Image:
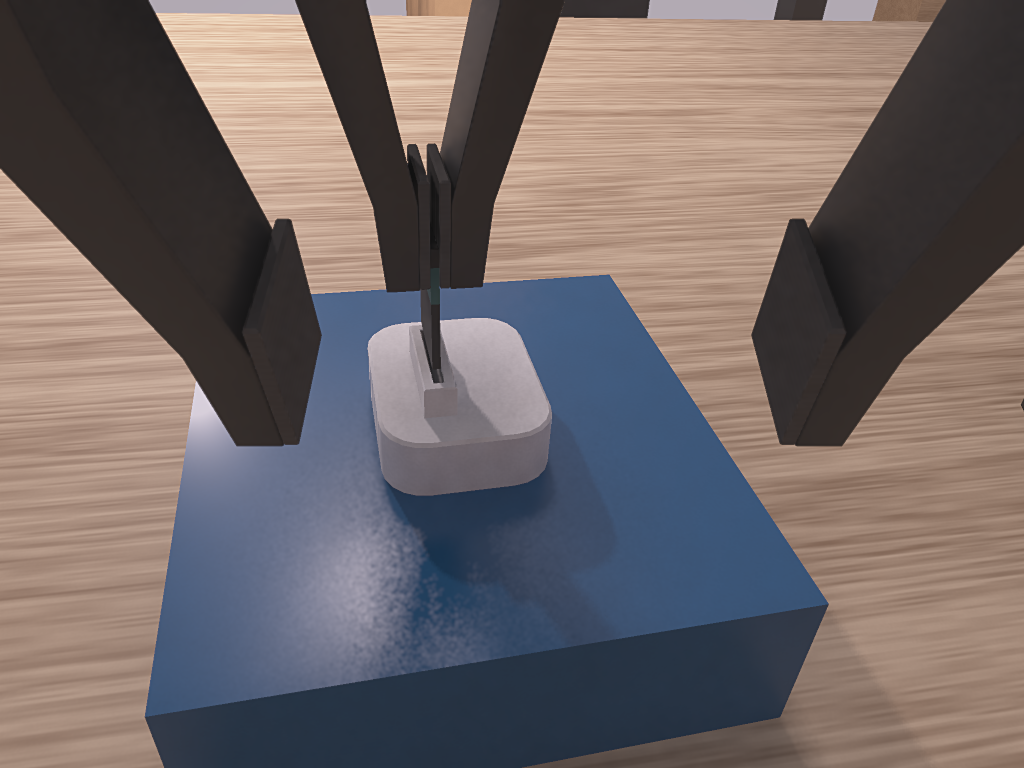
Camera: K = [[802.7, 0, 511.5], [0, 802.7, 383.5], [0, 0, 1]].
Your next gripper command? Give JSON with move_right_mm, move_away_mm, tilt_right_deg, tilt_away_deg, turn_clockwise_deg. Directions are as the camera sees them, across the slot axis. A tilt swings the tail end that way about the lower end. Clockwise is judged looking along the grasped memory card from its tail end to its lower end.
{"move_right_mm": 0.3, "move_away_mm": -3.5, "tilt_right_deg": 0, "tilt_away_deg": -3, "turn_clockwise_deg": -1}
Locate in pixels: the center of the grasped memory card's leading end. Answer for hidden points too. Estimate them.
[430, 345]
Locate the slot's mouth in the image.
[431, 354]
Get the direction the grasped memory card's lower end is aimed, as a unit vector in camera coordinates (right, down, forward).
[-0.04, 0.83, 0.55]
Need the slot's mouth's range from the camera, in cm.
20.6 cm
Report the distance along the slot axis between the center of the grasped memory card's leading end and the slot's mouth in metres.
0.001 m
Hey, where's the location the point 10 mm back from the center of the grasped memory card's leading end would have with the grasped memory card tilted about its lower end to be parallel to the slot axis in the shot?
[430, 311]
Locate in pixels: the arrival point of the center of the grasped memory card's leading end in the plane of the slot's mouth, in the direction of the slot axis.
[430, 347]
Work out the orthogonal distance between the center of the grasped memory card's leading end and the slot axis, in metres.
0.003
